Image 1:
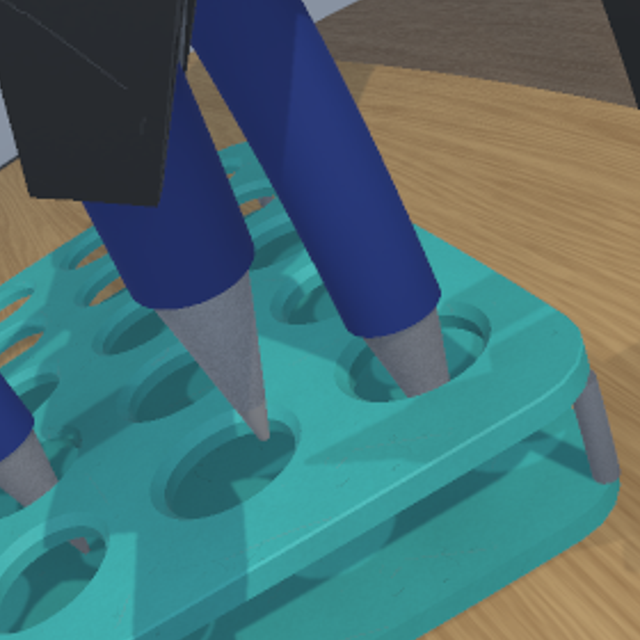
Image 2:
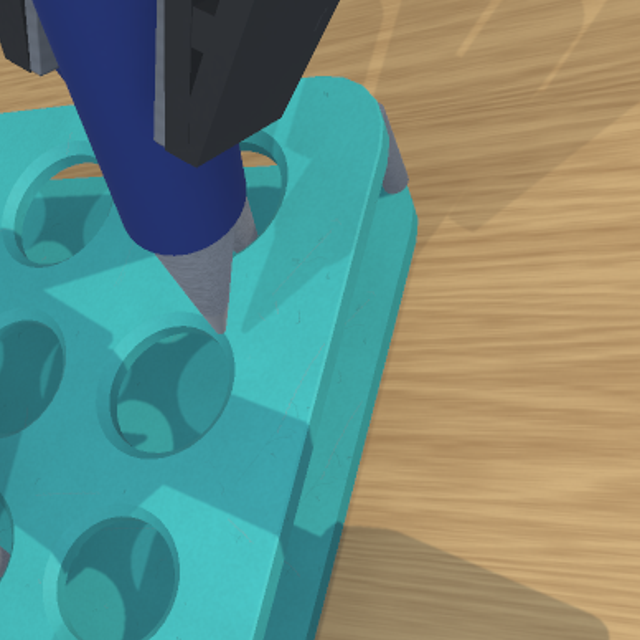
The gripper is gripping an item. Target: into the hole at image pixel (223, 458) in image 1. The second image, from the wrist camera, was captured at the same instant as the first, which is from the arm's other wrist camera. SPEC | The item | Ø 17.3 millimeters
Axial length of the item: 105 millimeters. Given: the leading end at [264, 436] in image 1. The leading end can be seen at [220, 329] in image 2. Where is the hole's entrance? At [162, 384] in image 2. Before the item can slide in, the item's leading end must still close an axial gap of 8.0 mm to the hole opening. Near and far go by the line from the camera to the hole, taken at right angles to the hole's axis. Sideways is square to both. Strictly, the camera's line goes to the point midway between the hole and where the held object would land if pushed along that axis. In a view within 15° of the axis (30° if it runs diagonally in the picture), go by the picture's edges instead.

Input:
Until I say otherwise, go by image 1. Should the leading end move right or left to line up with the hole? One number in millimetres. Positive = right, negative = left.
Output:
-7.5
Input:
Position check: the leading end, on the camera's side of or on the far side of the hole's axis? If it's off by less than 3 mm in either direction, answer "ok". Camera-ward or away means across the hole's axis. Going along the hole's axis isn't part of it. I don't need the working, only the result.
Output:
Camera's side
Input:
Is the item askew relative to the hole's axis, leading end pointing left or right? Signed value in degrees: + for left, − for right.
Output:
+5
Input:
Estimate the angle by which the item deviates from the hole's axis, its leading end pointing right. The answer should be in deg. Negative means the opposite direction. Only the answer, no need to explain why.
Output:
-5
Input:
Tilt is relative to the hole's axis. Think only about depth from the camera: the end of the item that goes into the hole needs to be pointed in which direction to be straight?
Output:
Toward the camera
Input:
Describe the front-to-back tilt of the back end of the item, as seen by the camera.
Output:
Leaning toward the camera
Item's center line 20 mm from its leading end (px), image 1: [223, 341]
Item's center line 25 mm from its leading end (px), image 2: [194, 238]
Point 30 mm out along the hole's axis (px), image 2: [75, 306]
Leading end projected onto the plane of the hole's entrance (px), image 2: [238, 350]
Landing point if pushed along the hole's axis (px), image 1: [285, 474]
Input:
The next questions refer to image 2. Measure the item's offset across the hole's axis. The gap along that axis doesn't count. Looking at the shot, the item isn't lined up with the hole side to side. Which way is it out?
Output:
Right
